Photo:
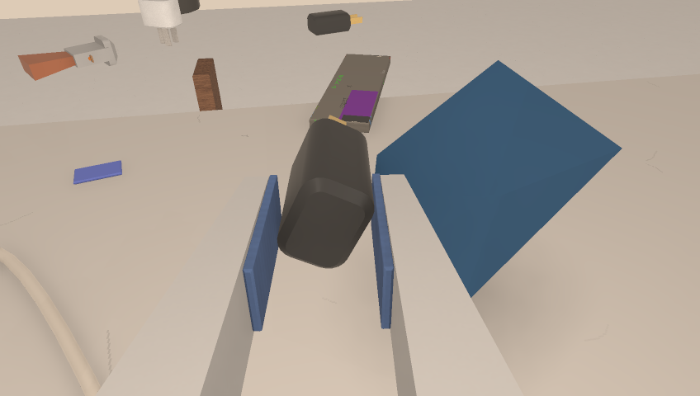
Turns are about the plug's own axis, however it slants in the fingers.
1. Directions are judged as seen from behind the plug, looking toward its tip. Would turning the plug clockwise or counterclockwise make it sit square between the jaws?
Counterclockwise

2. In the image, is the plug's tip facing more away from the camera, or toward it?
Away

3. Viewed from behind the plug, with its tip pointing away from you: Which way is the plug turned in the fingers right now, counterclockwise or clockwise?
Clockwise

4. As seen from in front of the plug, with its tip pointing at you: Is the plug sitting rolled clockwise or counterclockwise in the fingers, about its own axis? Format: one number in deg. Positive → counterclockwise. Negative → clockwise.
25.6

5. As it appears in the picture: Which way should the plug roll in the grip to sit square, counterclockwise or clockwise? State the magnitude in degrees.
Counterclockwise, 25.6°
